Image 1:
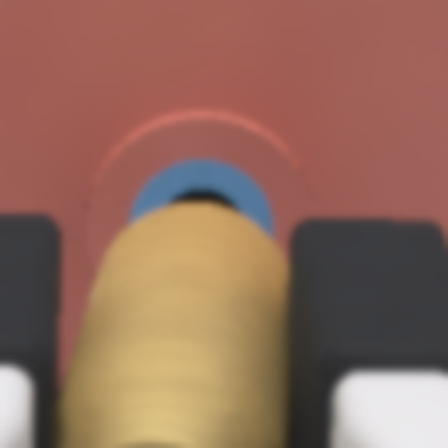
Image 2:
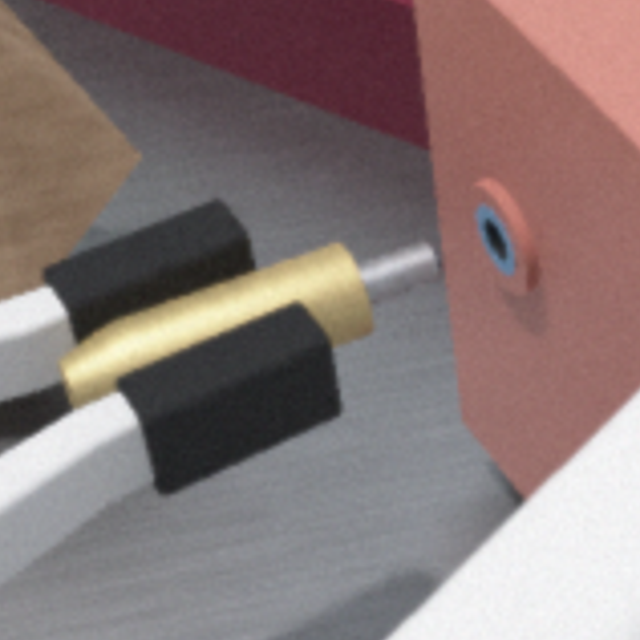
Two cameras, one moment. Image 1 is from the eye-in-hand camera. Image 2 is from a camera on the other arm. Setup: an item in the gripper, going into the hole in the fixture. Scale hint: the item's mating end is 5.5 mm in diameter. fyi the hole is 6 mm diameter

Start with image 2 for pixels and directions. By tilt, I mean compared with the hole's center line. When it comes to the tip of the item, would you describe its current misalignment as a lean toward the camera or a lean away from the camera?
Toward

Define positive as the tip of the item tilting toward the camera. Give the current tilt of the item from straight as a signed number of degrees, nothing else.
3.2

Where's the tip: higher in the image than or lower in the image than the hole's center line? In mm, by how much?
higher, 0.8 mm

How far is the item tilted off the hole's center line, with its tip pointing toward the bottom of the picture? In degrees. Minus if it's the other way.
3.6

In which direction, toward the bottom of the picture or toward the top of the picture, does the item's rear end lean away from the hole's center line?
up

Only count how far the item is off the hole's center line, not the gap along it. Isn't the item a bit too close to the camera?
Yes

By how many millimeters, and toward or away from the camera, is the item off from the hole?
0.8 mm toward the camera.
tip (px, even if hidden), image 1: (204, 249)
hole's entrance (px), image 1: (200, 229)
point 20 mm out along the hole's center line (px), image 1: (210, 321)
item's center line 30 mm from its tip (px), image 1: (174, 405)
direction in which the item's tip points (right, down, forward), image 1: [0.08, -0.32, 0.94]
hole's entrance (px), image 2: (496, 240)
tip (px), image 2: (436, 258)
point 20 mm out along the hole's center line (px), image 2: (354, 302)
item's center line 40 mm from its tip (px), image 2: (119, 373)
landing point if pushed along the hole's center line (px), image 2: (495, 233)
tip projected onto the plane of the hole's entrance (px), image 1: (200, 213)

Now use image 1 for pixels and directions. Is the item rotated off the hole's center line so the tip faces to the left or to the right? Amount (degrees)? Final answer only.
right, 4.7°

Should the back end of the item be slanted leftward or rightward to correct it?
It should be slanted rightward.

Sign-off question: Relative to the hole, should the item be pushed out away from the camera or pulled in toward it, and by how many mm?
Out away from the camera, 1.1 mm
